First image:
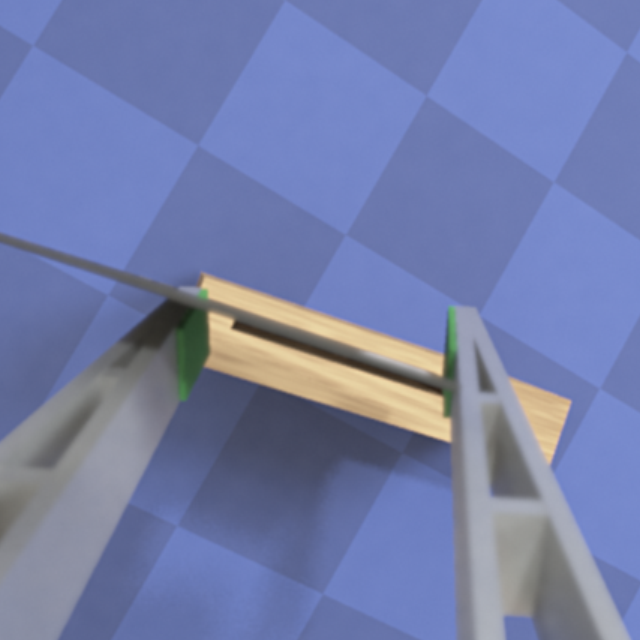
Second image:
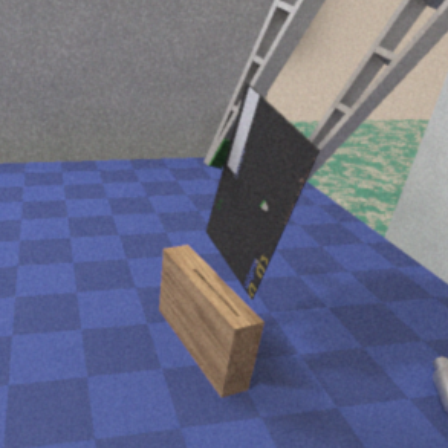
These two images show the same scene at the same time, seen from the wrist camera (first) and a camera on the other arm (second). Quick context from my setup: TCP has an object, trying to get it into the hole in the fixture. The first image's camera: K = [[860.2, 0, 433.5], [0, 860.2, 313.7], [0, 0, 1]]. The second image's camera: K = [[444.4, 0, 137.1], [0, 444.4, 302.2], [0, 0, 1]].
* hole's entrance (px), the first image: (345, 360)
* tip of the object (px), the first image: (306, 332)
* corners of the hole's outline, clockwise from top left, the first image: (233, 319), (451, 389), (448, 399), (230, 329)
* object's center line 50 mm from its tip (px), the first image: (266, 322)
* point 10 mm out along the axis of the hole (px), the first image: (352, 366)
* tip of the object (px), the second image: (227, 263)
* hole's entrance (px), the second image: (214, 290)
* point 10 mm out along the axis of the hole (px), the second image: (216, 277)
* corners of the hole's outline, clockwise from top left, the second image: (192, 269), (195, 268), (240, 316), (236, 317)
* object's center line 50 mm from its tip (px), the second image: (254, 188)
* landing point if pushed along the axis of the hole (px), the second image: (220, 306)
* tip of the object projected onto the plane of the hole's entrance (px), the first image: (289, 321)

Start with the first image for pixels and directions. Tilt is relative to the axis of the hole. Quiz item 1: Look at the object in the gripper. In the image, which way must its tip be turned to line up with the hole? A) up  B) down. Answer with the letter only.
A

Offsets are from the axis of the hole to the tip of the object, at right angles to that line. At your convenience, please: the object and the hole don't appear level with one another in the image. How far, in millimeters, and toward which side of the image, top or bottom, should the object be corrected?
Toward the bottom, 9.7 mm

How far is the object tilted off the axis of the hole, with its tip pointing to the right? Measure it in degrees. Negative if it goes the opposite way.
14

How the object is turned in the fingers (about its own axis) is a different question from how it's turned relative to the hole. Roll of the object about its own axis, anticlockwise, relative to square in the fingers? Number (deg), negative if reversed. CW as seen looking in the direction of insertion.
-14

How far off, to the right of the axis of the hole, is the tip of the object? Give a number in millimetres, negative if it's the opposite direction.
-13.0

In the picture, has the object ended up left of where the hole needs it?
Yes

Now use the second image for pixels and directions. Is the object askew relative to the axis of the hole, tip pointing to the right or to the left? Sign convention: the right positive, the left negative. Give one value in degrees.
-7

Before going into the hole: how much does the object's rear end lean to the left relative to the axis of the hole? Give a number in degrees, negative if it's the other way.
-7
